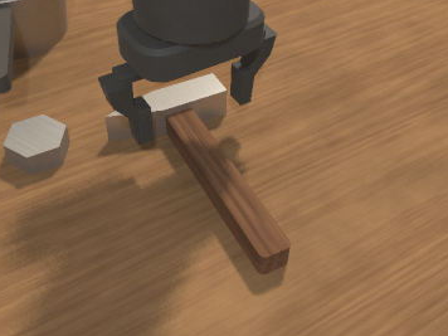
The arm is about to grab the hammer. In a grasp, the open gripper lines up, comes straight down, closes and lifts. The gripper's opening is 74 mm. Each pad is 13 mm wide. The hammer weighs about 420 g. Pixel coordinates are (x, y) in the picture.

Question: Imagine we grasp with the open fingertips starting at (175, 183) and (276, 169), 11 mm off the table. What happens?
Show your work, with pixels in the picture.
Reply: Way in: clear.
The fingers overlap it by 8 mm from their tips.
Width at the pads: 28 mm
Once gripped, the pads press on it about 15° from head-on.
Weight: about 420 g
Center of mass: (180, 113), 75 mm horizontally from the middle of where it's gripped
That's more twist than the pads can resist.
Answer: It swings in the fingers, since they grip too far from its center of mass.
